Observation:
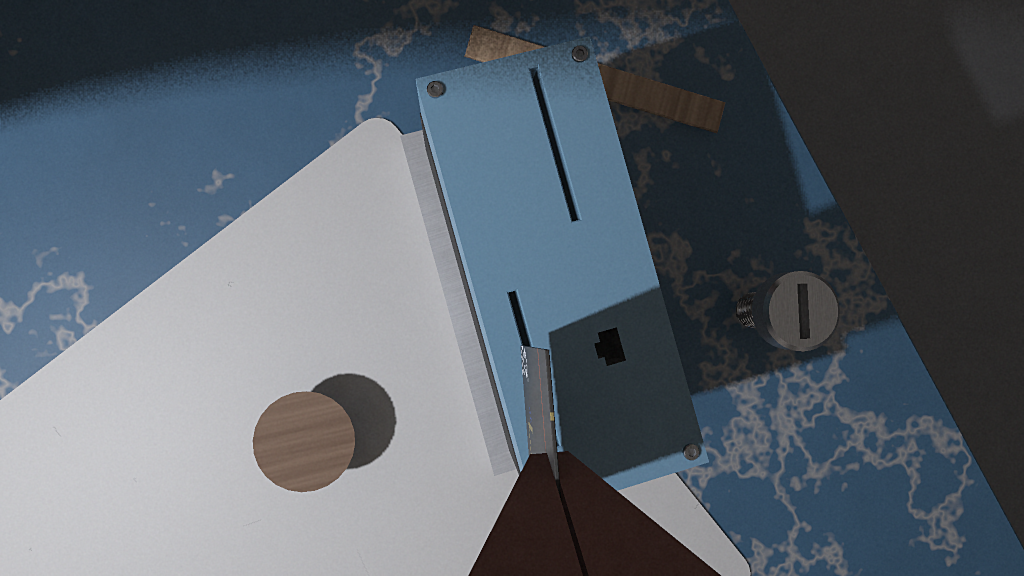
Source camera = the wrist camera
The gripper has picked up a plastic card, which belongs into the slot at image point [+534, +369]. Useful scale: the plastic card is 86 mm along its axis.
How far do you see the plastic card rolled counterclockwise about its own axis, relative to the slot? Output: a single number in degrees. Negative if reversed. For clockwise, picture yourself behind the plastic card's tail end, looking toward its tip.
-11

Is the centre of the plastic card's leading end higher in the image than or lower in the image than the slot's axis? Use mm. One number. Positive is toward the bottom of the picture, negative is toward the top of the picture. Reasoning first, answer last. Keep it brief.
Tip at (528, 428), slot at (534, 369)
Gap along the axis ≈ 13.6 mm
Pushed straight in, it lands at (523, 421)
Its miss has a component of 52.3 px toward the bottom of the picture
Scale that way ≈ 2.9 px/mm
Offset = 52.3 / 2.9 = 18.0 mm
Answer: 18.0

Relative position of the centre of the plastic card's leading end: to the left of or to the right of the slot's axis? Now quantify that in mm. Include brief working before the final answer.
Tip at (528, 428), slot at (534, 369)
Gap along the axis ≈ 13.6 mm
Pushed straight in, it lands at (523, 421)
Its miss has a component of 10.4 px left
Scale that way ≈ 2.87 px/mm
Offset = 10.4 / 2.87 = 3.6 mm
Answer: left, 3.6 mm

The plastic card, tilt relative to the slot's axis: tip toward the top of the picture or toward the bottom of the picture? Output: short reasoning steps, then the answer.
Tip at (528, 428)
50 mm back along its center line: (541, 453)
If it were straight, that would be at (549, 463)
The difference has a component of 9.4 px toward the top of the picture
At about 3.96 px/mm, that's 9.4 / 3.96 = 2.4 mm
Its tail end leans asin(2.4 / 50) = 3° that way, so its tip points toward the bottom of the picture
Answer: down
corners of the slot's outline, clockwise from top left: (508, 292), (516, 290), (559, 446), (551, 448)
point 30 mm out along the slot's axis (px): (545, 378)
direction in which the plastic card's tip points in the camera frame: [-0.05, 0.08, 1.00]
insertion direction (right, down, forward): [-0.09, 0.03, 1.00]
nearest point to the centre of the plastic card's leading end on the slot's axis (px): (538, 373)
